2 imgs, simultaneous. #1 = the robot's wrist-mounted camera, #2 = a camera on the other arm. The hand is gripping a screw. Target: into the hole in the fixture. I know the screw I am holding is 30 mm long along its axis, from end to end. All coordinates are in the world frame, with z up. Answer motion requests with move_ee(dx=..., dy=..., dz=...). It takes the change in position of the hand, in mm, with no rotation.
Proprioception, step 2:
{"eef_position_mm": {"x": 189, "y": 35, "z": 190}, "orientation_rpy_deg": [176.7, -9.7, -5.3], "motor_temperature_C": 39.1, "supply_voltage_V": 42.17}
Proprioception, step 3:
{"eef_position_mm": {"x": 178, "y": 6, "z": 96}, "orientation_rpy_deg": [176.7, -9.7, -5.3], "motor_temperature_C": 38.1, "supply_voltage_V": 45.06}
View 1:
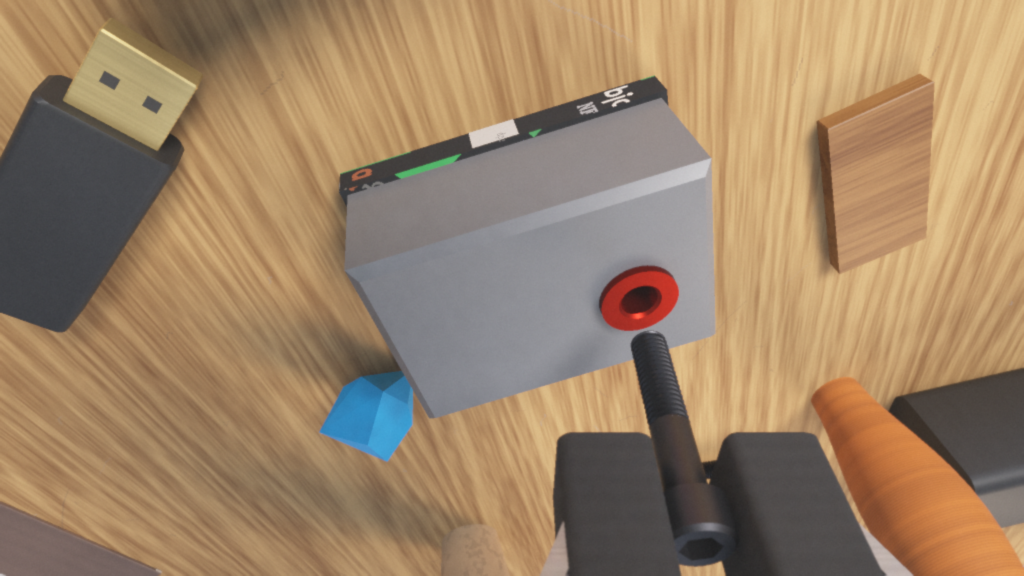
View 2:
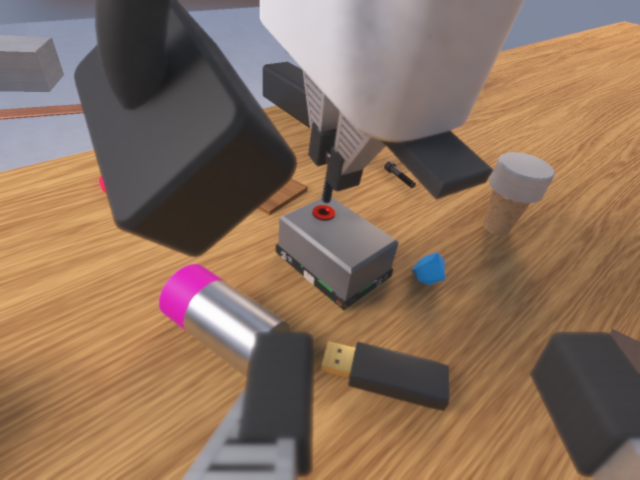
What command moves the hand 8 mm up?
move_ee(dx=0, dy=0, dz=8)

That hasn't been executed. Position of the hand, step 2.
{"x": 189, "y": 35, "z": 190}

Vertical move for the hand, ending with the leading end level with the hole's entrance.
move_ee(dx=0, dy=0, dz=-9)
